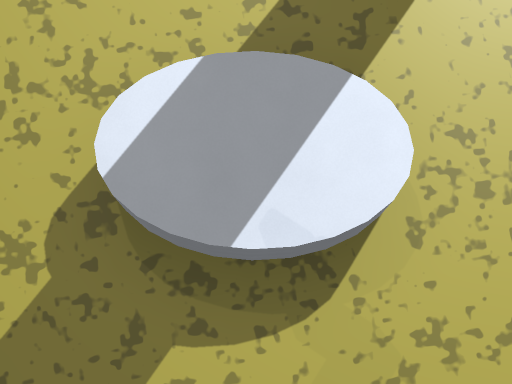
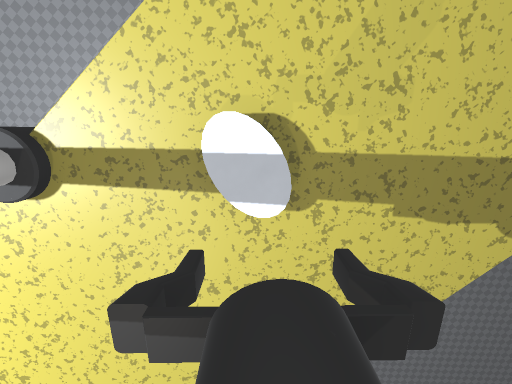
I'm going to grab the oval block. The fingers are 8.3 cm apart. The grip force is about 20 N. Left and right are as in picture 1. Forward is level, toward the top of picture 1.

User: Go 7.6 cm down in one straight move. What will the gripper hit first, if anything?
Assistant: Nothing
